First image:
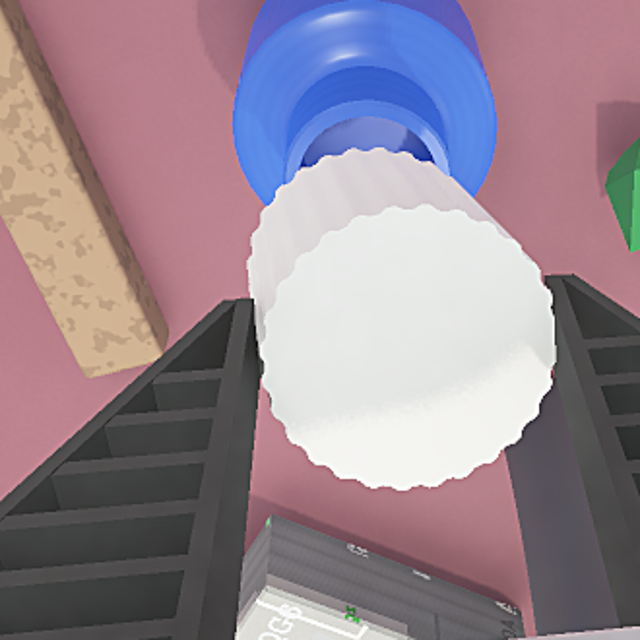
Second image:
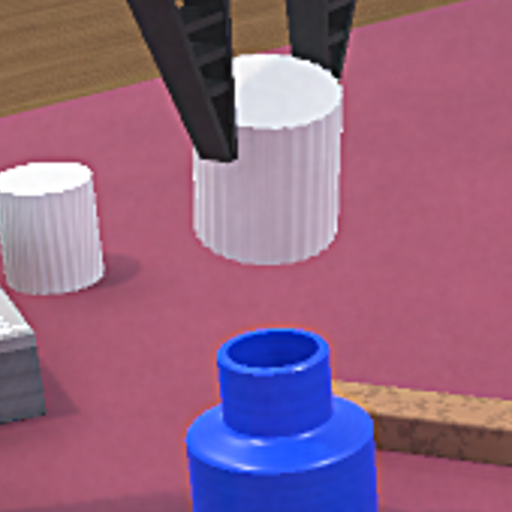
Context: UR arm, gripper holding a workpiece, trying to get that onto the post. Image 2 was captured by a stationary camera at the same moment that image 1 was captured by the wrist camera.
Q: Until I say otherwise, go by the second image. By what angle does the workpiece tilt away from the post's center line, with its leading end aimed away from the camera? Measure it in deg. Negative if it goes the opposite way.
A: 13
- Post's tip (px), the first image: (368, 182)
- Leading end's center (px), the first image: (371, 268)
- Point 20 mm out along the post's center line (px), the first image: (371, 254)
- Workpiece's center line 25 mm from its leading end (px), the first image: (408, 342)
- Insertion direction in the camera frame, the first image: [-0.11, -0.53, 0.84]
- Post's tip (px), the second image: (272, 349)
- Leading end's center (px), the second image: (266, 225)
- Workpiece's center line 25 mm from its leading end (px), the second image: (267, 105)
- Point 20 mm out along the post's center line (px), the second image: (264, 251)
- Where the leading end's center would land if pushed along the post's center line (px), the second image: (276, 350)
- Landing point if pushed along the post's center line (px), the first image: (367, 176)

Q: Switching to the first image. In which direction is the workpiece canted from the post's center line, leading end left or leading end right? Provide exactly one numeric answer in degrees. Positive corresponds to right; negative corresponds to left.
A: -7

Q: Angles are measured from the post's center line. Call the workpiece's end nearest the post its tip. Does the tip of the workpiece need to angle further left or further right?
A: Further right
